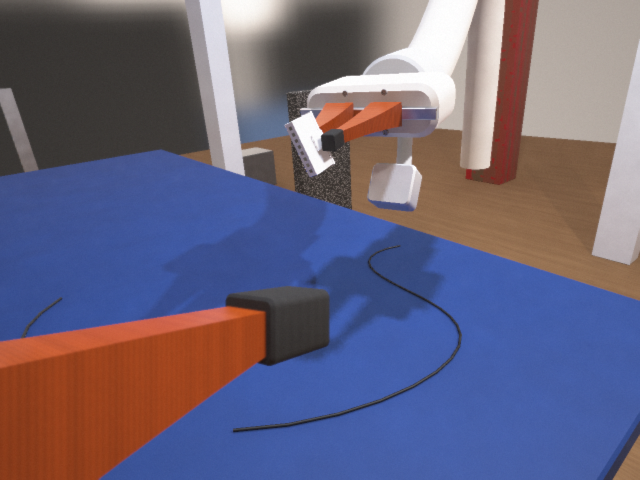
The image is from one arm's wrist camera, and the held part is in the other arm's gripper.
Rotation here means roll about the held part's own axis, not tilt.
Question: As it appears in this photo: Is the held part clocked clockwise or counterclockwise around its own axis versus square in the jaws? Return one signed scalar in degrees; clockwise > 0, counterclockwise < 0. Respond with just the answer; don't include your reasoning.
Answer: -22
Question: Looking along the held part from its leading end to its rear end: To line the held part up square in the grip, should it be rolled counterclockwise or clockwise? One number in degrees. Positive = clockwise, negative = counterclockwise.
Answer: 22
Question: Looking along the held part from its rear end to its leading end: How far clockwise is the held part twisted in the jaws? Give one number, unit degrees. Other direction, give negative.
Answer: 22
